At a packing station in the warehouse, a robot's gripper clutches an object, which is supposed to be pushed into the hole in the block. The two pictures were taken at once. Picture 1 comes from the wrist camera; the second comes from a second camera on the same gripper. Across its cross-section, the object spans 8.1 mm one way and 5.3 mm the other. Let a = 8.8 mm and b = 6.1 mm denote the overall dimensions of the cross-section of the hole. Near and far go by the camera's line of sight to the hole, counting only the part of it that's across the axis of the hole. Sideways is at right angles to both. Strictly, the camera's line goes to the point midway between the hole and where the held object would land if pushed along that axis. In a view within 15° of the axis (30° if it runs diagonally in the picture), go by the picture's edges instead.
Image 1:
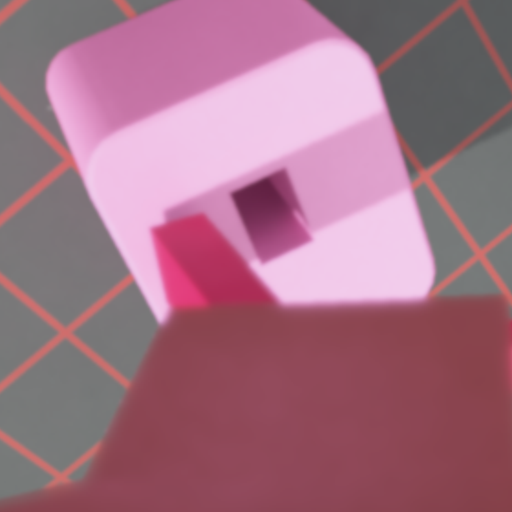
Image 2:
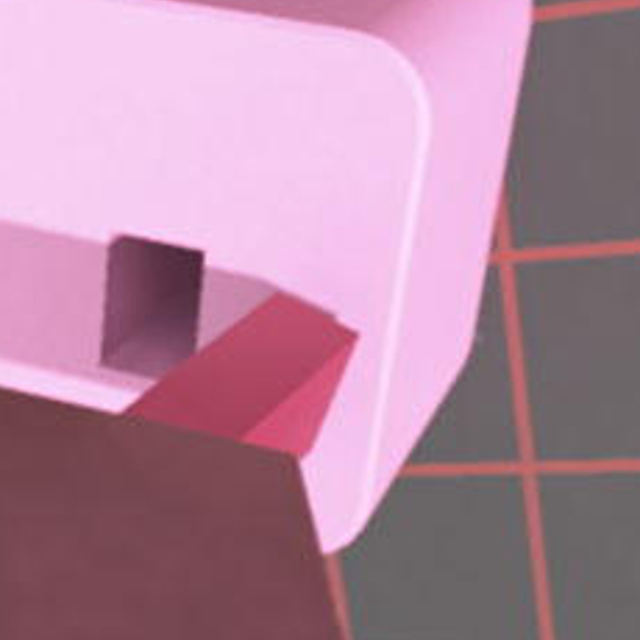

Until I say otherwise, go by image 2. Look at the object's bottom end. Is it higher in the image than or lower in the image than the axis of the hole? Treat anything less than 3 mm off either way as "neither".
neither
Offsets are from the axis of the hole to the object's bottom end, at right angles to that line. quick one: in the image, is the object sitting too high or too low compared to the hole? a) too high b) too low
b
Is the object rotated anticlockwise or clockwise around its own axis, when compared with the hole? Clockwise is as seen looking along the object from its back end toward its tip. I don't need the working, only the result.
clockwise
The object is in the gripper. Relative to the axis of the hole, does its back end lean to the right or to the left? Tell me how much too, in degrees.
5 deg left
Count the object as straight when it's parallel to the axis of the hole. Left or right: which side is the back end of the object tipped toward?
Left
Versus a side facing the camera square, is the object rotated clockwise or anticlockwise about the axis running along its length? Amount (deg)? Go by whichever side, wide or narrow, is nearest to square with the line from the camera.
24 deg anticlockwise
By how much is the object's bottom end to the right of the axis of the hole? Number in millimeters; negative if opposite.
+9.5
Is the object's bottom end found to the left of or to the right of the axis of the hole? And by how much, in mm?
9.5 mm right
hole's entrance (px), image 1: [273, 217]
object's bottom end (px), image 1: [183, 256]
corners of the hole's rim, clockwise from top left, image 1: [228, 192], [285, 166], [315, 240], [261, 266]
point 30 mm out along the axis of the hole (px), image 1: [386, 377]
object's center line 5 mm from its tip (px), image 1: [200, 278]
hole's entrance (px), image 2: [151, 310]
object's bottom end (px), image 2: [296, 370]
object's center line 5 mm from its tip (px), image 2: [261, 401]
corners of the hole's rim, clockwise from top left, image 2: [108, 229], [206, 249], [192, 389], [99, 367]
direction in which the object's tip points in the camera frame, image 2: [0.49, -0.42, 0.76]
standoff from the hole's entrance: 1.4 mm
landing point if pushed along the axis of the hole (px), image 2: [303, 361]
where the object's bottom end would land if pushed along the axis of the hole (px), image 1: [180, 250]
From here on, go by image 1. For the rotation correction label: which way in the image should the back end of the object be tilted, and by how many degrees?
Left, 5°
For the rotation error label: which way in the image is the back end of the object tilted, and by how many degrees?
Right, 5°
